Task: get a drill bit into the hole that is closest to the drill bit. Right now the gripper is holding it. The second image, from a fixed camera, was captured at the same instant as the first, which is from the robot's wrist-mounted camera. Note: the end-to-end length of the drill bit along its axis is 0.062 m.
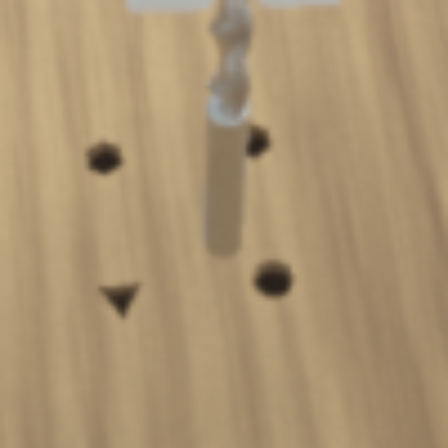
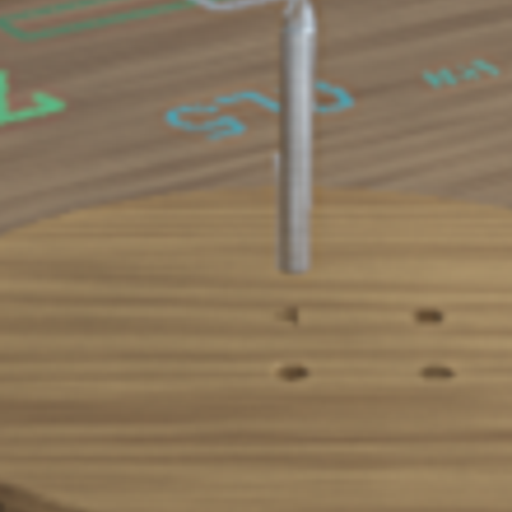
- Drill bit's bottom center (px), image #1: (223, 243)
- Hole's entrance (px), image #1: (273, 279)
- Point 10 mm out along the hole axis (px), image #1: (277, 237)
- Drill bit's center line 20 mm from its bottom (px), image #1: (226, 147)
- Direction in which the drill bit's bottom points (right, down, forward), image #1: [0.05, 0.38, 0.92]
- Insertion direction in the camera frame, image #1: [0.05, 0.38, 0.92]
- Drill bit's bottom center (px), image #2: (292, 269)
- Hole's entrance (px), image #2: (290, 372)
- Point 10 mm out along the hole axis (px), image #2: (291, 286)
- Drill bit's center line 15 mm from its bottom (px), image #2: (295, 139)
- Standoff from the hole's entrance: 10 mm
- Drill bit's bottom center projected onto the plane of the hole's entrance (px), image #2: (290, 352)
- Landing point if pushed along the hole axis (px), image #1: (221, 283)

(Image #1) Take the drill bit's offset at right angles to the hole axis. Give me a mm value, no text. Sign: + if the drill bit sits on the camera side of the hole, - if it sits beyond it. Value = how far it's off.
1

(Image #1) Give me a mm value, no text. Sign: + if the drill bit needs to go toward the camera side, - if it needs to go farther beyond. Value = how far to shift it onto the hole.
-1
